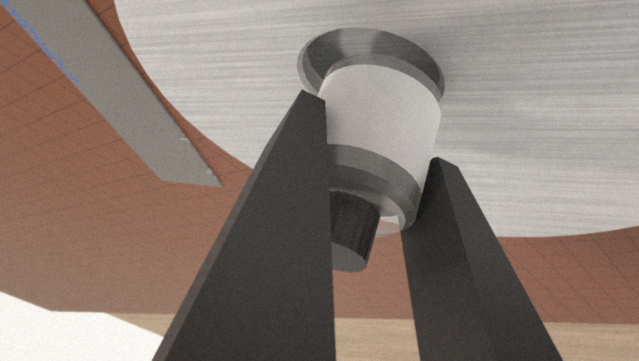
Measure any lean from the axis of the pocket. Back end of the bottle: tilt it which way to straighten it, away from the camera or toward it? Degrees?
Away from the camera, 2°
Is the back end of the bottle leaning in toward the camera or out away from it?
toward
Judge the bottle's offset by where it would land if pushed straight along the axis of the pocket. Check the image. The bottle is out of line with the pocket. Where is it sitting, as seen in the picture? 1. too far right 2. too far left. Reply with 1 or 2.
1
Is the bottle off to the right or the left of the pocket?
It's off to the right.
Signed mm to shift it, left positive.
4.2 mm
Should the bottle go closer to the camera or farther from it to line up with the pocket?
Closer
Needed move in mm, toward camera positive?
1.8 mm
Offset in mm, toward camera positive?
-1.8 mm
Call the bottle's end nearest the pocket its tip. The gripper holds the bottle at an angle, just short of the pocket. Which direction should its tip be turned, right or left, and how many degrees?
Left, 4 degrees
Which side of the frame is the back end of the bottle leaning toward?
Left
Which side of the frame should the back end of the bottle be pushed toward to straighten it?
Right
